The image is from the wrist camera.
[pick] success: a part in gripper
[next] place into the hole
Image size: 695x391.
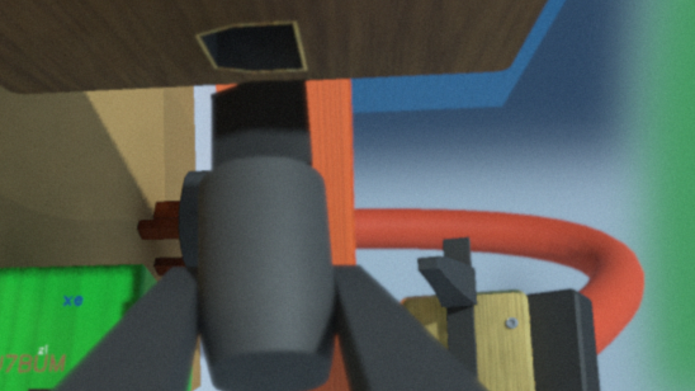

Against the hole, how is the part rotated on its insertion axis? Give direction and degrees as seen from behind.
Clockwise 8°

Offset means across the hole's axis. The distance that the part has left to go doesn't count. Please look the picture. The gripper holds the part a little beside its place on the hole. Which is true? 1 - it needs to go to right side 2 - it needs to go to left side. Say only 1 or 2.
2

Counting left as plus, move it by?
1 mm

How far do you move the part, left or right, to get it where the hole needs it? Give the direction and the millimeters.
1 mm left

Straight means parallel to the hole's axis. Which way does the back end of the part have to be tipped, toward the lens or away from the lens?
Away from the lens
